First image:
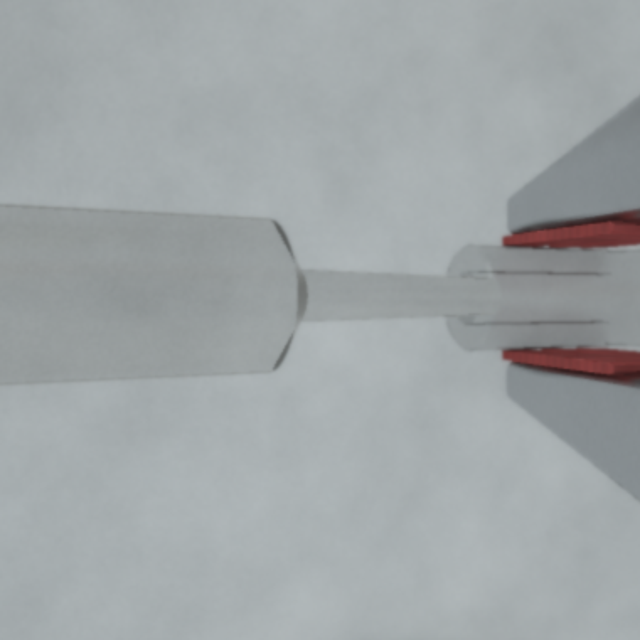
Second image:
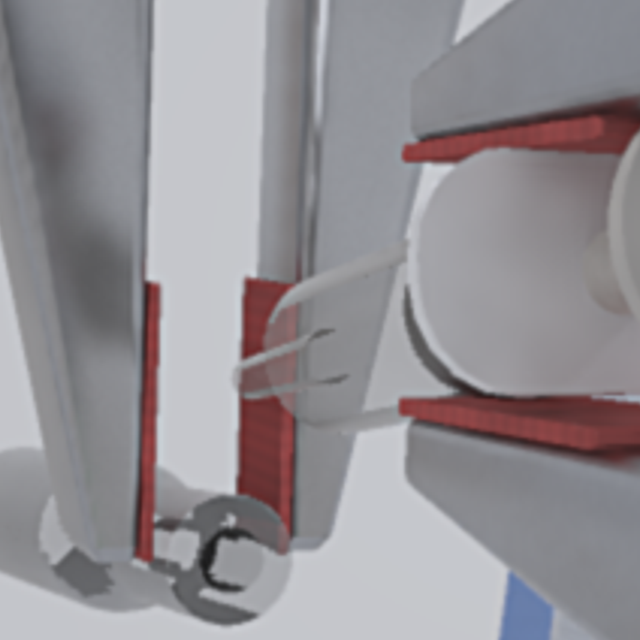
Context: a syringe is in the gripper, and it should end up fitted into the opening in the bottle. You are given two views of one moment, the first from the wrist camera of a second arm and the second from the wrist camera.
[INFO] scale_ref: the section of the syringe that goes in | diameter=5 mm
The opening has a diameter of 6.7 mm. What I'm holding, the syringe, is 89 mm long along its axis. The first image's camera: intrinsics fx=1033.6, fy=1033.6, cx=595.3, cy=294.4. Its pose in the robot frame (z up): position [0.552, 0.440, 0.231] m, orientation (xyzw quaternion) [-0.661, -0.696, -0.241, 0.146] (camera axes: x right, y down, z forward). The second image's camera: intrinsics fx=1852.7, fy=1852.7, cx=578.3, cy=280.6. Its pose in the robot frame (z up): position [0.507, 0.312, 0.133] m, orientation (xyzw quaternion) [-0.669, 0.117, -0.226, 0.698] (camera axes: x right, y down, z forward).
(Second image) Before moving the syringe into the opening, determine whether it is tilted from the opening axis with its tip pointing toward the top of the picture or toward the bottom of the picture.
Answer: Down

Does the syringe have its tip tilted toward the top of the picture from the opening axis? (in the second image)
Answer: No

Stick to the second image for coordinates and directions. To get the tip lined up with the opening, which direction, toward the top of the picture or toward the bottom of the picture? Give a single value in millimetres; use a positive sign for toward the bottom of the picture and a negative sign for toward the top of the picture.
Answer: 18.1

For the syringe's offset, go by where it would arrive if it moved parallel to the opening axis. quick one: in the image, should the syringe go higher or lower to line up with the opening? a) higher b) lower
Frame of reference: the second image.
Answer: b
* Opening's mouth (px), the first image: (466, 297)
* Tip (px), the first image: (491, 296)
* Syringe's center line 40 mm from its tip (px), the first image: (80, 295)
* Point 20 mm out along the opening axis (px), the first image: (308, 297)
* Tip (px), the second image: (251, 379)
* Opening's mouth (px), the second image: (232, 560)
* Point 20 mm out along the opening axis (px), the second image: (300, 576)
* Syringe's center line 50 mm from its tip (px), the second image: (464, 316)
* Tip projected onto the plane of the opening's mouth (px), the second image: (229, 380)
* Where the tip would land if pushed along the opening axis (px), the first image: (544, 296)
